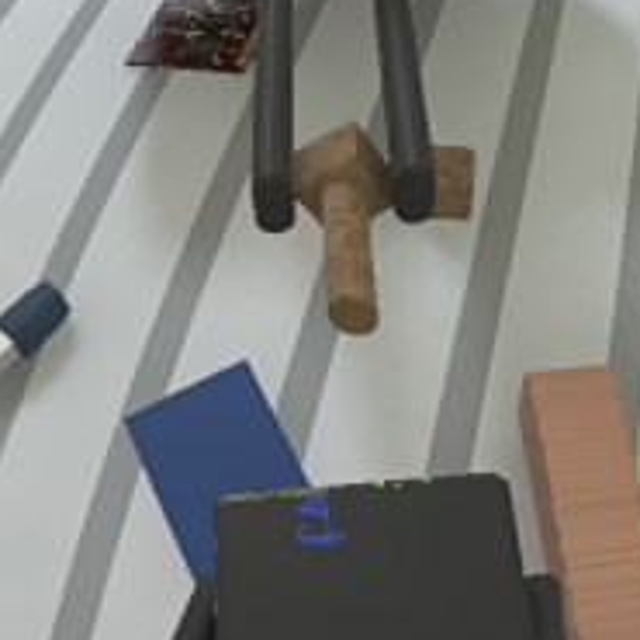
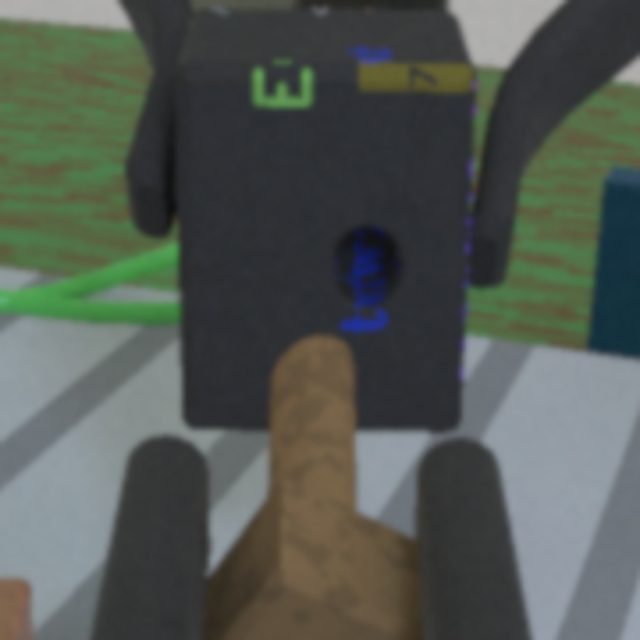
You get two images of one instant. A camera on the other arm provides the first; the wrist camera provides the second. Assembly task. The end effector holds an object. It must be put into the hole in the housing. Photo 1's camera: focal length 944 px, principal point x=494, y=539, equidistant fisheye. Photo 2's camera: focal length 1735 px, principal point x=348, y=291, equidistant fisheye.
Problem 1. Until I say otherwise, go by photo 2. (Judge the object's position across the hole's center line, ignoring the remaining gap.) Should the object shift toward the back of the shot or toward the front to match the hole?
Toward the back
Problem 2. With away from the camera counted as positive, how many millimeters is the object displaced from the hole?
-4.5 mm
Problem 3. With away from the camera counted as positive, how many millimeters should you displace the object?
4.5 mm
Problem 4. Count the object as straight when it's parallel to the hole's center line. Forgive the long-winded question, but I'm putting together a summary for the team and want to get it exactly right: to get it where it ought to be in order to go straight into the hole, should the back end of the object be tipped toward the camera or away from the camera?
Toward
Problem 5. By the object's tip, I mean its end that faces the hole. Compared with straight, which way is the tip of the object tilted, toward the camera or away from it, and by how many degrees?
Toward the camera, 7°
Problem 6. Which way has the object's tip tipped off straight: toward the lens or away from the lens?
Toward the lens, by 7°.
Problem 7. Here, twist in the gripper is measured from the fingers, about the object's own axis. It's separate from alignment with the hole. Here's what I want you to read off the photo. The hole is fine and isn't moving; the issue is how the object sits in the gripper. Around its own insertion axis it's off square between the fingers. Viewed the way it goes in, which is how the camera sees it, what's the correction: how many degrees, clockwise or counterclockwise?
31 degrees counterclockwise
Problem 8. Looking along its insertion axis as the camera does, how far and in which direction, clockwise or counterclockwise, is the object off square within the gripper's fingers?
It's 31° clockwise off square in the fingers.
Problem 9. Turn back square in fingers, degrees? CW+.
-31°
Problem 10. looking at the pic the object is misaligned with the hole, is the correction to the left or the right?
to the right
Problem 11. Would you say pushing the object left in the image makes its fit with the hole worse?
Yes
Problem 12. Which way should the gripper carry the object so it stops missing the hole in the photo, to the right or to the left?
It should carry it to the right.
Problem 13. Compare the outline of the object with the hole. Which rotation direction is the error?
Clockwise
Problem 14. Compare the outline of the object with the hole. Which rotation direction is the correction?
Counterclockwise
